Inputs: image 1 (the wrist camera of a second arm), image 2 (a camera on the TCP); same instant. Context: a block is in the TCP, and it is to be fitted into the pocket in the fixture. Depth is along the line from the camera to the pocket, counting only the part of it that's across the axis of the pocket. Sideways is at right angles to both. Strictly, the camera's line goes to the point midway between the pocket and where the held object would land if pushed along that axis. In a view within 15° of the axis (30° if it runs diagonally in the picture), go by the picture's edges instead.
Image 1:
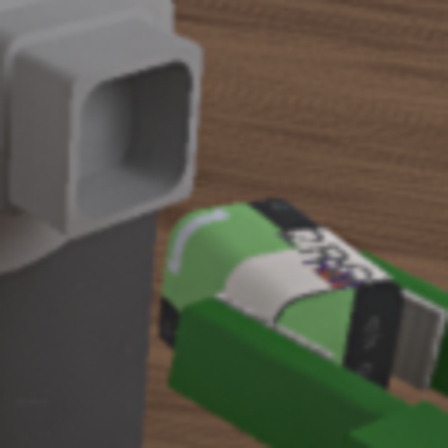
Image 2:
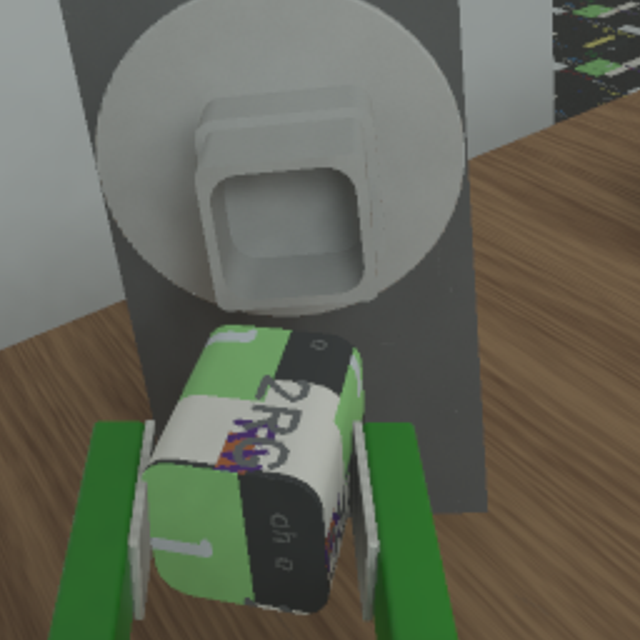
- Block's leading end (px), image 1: [226, 271]
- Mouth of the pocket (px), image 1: [135, 140]
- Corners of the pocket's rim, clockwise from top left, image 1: [81, 86], [194, 54], [185, 188], [75, 227]
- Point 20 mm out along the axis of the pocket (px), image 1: [219, 182]
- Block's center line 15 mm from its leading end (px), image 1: [279, 316]
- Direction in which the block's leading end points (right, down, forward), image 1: [-0.54, -0.36, 0.76]
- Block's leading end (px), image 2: [287, 391]
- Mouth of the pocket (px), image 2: [288, 236]
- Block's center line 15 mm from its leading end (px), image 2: [262, 462]
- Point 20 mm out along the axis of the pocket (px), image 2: [282, 302]
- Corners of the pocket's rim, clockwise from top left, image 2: [205, 177], [353, 164], [367, 291], [227, 302]
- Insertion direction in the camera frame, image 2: [0.08, -0.41, 0.91]
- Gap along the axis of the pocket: 23.8 mm
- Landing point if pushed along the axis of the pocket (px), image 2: [293, 304]
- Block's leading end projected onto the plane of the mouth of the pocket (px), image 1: [127, 217]
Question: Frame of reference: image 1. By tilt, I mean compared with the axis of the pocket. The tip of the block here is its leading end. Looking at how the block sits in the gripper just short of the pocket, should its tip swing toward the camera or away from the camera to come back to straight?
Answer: Its tip should swing 9° toward the camera.
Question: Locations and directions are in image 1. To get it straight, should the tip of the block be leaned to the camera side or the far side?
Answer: Lean it 9° to the camera side.
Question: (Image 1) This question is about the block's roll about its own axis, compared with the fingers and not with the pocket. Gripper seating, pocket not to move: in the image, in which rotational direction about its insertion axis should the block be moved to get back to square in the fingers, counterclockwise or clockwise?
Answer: Clockwise
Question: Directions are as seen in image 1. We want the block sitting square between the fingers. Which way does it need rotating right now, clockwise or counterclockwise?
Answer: It needs rotating clockwise, by 6°.
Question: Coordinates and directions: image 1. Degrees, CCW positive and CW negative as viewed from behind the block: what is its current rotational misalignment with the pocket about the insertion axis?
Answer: -3°
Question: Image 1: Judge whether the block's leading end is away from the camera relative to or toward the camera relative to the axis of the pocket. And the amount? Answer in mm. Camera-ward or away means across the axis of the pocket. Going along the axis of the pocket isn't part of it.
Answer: 7.3 mm away
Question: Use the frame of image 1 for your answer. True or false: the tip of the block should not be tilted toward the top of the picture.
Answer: True
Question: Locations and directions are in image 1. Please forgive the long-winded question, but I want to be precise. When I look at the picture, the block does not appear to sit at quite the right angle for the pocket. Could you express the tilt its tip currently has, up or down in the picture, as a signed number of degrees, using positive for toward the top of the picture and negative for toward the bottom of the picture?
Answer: +7°
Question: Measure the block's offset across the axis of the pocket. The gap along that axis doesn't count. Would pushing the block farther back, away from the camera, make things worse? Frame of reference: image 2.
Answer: Yes
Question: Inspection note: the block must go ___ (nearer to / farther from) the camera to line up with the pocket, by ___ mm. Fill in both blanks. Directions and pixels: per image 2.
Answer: Nearer to, 13.8 mm
